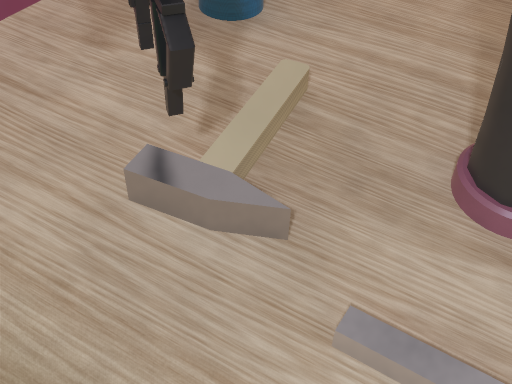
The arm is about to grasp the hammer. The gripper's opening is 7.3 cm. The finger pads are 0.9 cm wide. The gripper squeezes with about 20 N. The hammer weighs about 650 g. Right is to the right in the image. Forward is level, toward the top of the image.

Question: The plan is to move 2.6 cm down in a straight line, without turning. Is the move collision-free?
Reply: Yes.
